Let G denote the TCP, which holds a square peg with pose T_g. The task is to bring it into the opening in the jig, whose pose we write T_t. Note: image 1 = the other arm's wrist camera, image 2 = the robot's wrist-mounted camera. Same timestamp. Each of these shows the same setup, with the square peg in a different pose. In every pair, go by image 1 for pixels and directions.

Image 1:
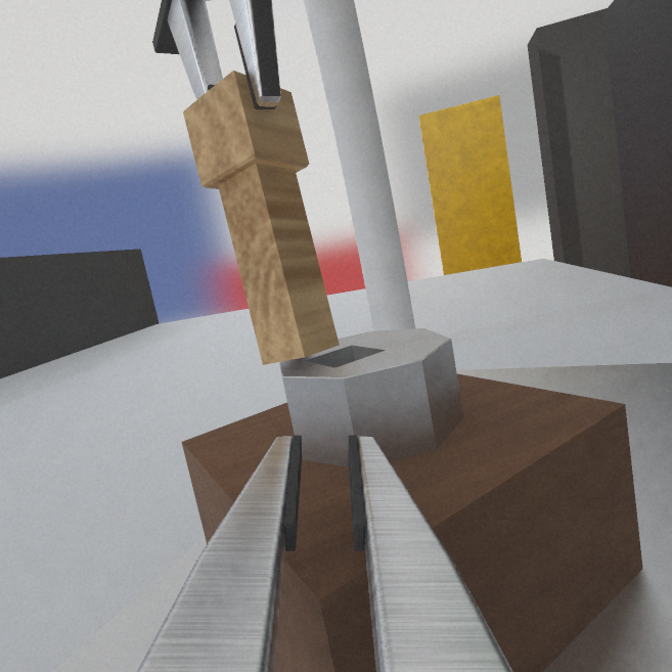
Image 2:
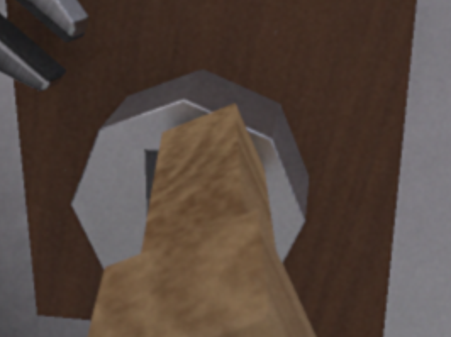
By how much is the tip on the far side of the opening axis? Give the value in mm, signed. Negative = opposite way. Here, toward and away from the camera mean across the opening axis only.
+1.5
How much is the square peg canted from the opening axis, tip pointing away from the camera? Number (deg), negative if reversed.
-8
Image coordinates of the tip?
[301, 355]
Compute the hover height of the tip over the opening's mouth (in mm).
2.8 mm

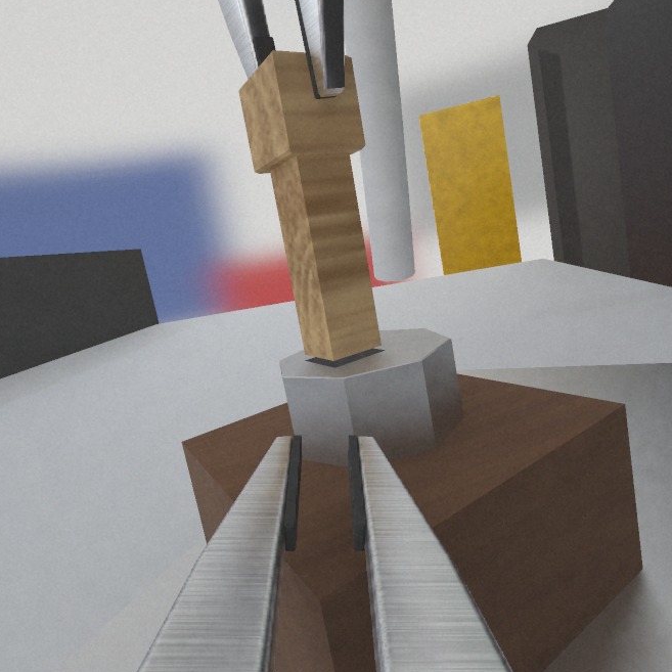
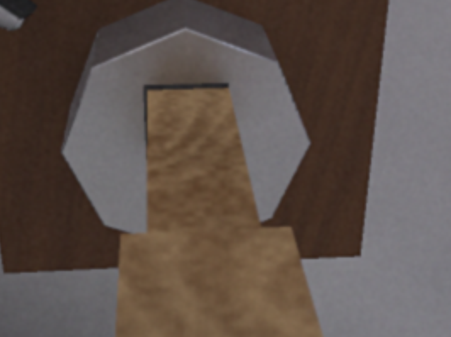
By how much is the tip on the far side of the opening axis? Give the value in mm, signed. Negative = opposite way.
+0.4
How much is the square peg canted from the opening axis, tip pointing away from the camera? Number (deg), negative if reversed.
0
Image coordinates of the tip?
[342, 350]
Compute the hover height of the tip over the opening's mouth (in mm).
2.0 mm

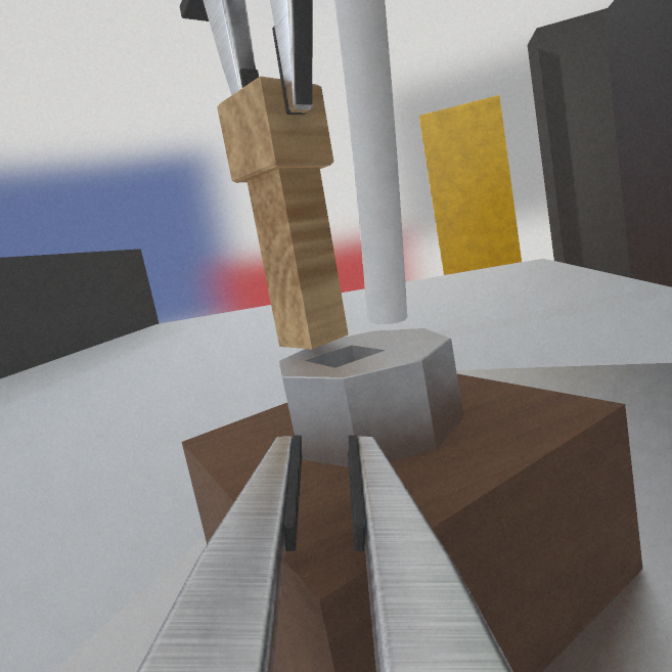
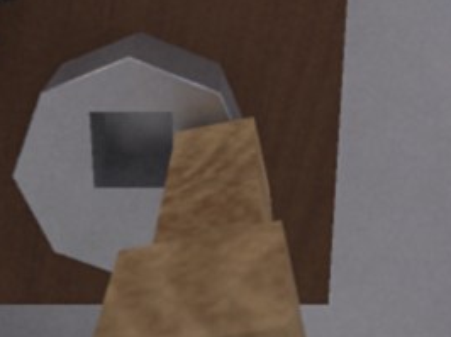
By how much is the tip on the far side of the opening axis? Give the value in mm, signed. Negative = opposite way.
+21.0
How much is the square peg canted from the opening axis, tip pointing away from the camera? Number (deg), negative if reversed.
+1
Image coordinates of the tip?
[313, 340]
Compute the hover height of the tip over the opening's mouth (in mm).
3.1 mm

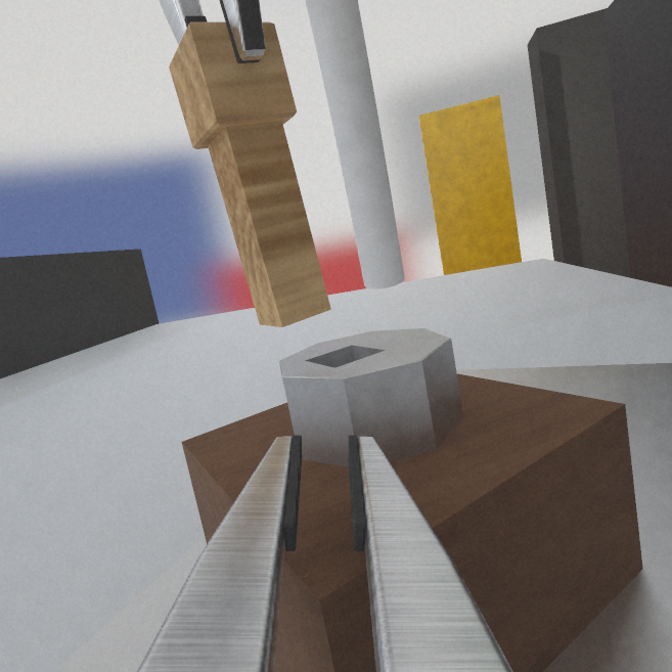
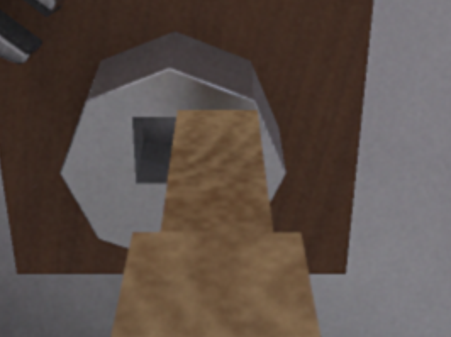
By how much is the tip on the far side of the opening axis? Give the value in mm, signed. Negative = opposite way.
+6.4
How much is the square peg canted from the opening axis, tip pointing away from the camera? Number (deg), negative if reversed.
+2
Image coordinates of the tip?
[294, 317]
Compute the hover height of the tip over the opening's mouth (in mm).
15.8 mm
